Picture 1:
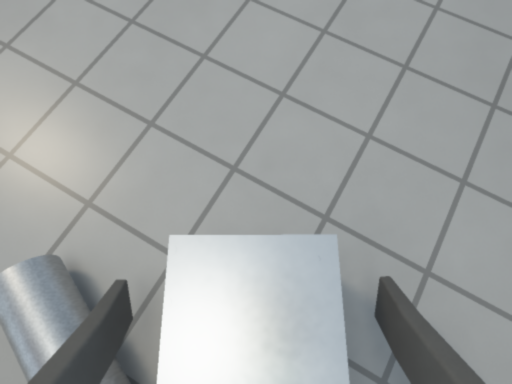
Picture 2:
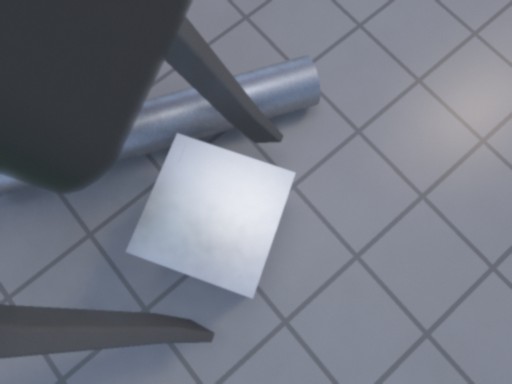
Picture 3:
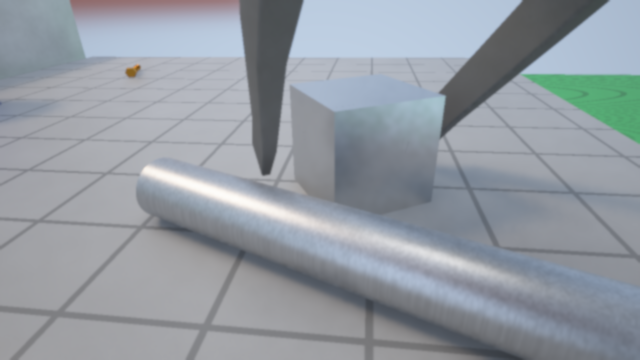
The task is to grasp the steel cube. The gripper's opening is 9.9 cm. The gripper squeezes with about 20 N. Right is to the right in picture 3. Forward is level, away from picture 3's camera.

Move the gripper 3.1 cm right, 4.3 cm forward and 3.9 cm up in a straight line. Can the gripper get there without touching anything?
No.
